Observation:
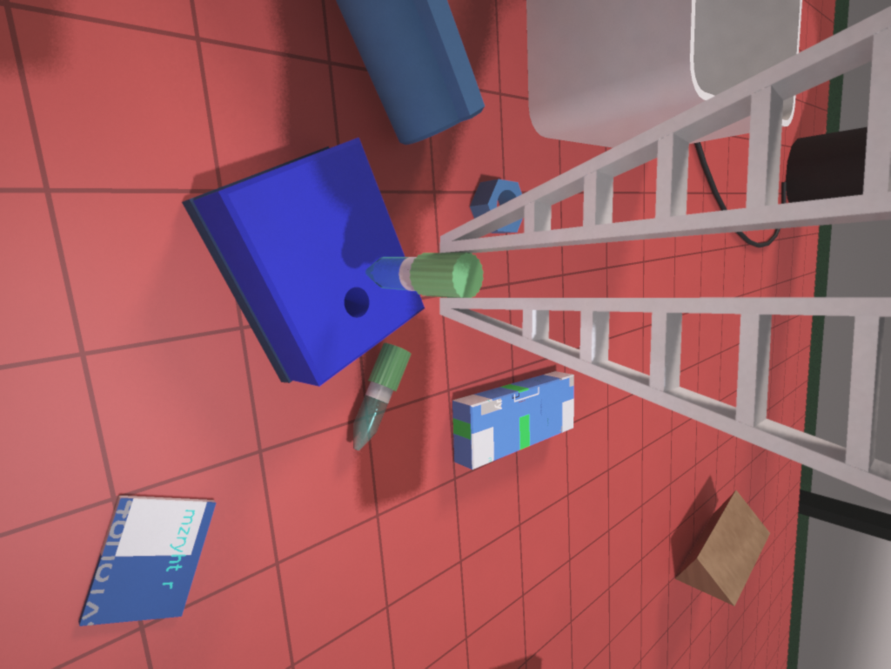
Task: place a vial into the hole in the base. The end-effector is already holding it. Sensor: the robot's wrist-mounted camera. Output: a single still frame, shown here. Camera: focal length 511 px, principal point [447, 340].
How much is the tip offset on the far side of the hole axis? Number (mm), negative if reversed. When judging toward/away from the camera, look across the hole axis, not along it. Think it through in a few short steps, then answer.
Tip at [368, 272], hole at [356, 302]
Gap along the axis ≈ 9.4 mm
Pushed straight in, it lands at [348, 273]
Its miss has a component of 7.5 px closer to the camera
Scale that way ≈ 2.9 px/mm
Offset = 7.5 / 2.9 = 2.6 mm
=> -2.6

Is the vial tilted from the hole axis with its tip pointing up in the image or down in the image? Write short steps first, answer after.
Tip at [368, 272]
30 mm back along its center line: [447, 275]
If it were straight, that would be at [447, 267]
The difference has a component of 7.9 px down in the image
At about 4.4 px/mm, that's 7.9 / 4.4 = 1.8 mm
Its back end leans asin(1.8 / 30) = 3° that way, so its tip points up in the image
=> Up

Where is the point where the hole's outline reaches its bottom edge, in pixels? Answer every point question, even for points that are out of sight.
[357, 317]

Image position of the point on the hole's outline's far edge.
[369, 301]

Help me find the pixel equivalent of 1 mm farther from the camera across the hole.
2.9

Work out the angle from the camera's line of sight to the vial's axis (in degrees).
37°

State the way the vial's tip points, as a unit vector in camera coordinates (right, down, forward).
[-0.71, -0.12, 0.69]

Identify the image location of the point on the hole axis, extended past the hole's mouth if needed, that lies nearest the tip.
[377, 302]
